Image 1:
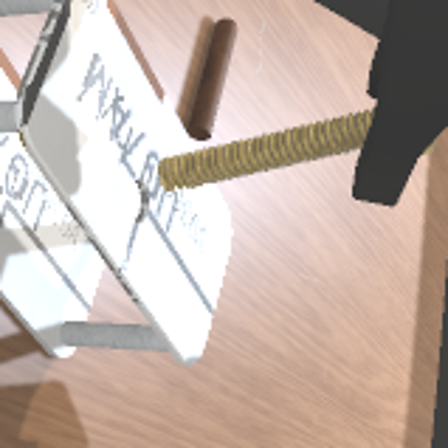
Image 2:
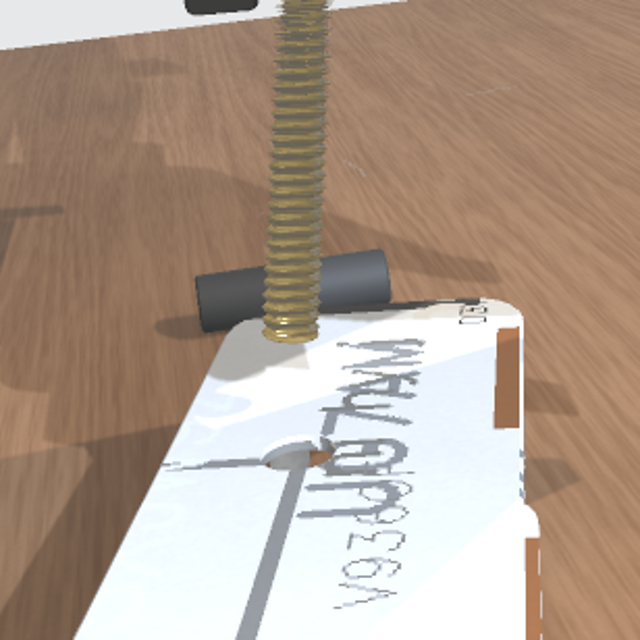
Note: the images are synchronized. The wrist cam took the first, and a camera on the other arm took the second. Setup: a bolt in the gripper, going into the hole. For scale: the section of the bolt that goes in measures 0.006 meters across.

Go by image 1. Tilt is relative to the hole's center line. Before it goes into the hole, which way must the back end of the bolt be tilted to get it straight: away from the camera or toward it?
The back end must be tilted 1.7° away from the camera.

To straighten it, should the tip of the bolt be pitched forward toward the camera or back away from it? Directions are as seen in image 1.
The tip should be pitched forward toward the camera.

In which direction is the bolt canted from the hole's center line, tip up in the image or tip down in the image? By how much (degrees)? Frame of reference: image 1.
Down, 11.1 deg

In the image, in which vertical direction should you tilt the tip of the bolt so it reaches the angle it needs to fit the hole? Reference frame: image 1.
Up

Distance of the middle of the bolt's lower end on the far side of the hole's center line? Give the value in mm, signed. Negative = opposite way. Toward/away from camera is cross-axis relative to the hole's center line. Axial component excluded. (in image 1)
-7.7

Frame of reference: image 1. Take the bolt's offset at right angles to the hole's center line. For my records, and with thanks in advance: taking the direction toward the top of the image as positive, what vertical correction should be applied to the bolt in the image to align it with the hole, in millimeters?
-4.2 mm
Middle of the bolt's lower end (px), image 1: (166, 175)
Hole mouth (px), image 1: (139, 201)
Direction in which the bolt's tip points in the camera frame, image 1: [-0.87, 0.22, 0.43]
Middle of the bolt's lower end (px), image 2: (290, 336)
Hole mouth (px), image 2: (298, 452)
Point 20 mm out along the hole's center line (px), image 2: (273, 261)
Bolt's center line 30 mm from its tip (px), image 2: (302, 43)
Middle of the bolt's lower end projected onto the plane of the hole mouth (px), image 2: (300, 414)
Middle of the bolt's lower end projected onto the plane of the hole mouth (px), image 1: (118, 176)

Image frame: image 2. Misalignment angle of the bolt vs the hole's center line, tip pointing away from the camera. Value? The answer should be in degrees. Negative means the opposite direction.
-6.1

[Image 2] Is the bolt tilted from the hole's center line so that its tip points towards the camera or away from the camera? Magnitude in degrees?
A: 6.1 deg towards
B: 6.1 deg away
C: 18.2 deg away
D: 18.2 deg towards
A
